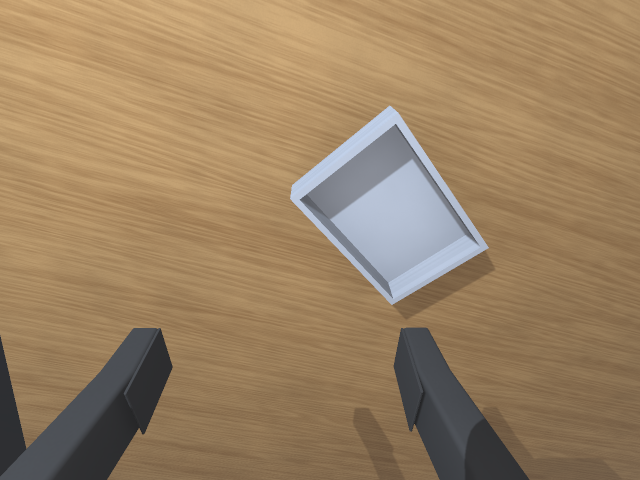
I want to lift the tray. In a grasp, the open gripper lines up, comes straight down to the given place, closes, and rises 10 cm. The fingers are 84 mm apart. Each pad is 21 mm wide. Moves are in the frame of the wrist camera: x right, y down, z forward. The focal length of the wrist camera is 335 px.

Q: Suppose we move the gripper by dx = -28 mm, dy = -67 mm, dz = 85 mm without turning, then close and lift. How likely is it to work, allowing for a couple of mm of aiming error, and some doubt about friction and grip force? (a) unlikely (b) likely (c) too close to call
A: c
